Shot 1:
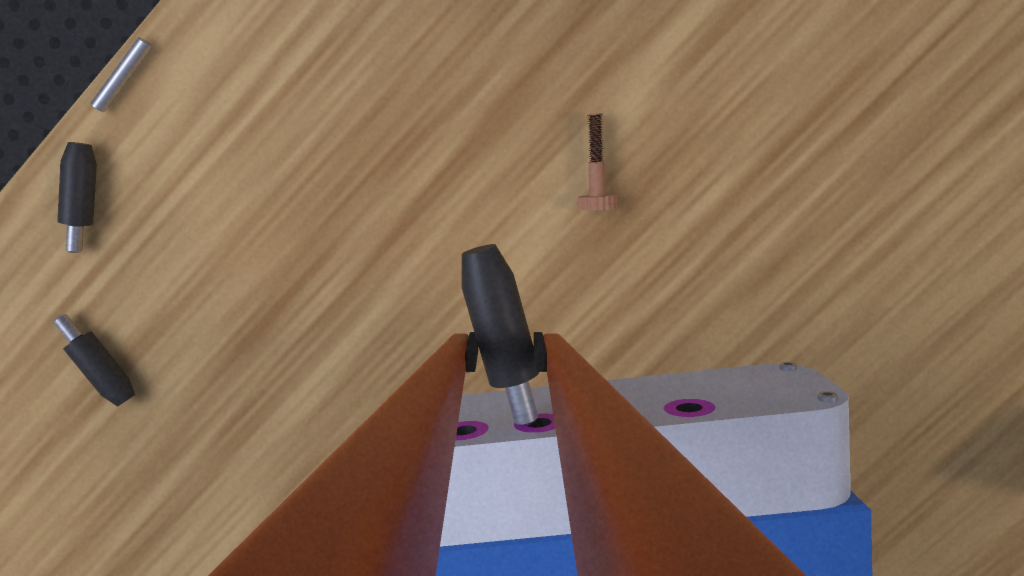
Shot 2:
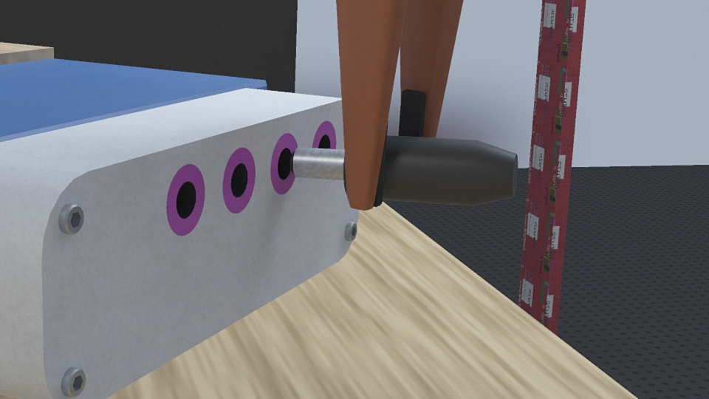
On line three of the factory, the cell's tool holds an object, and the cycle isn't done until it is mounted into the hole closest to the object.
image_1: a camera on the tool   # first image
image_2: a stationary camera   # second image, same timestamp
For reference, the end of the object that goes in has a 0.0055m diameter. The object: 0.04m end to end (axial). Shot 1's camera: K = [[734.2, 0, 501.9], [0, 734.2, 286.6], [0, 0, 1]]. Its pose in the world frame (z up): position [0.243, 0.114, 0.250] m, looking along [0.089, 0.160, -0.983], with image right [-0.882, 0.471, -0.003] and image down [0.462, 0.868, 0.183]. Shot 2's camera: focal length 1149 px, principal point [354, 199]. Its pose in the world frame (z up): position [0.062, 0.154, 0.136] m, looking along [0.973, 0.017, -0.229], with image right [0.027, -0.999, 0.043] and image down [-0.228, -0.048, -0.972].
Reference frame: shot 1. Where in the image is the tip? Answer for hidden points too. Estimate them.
[527, 422]

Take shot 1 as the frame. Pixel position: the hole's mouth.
[538, 422]

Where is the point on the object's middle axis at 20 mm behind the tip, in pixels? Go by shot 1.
[503, 338]

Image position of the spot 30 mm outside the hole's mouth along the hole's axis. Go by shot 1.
[524, 291]

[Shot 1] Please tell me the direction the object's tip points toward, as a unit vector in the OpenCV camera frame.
[0.26, 0.94, 0.21]

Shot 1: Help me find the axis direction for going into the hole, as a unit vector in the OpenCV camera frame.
[0.11, 0.98, 0.18]

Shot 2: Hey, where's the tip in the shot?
[293, 162]

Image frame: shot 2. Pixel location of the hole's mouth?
[284, 163]

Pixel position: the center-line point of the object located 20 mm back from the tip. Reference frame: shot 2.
[400, 168]

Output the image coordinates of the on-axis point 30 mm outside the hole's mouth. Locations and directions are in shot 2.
[442, 184]

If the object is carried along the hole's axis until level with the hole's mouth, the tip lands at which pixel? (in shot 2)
[291, 161]

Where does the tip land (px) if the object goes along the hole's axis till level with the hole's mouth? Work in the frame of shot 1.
[527, 424]

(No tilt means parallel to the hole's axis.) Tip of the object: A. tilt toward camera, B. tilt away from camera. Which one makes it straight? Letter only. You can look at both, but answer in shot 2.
B

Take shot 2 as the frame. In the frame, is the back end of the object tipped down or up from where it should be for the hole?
up

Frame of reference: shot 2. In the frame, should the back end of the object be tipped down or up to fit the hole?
down

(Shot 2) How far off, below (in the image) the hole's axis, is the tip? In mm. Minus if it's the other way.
-0.5

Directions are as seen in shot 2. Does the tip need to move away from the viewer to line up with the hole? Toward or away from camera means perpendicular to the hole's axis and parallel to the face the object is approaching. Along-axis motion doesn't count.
No

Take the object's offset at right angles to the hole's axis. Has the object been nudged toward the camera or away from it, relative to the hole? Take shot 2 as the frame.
Away from it
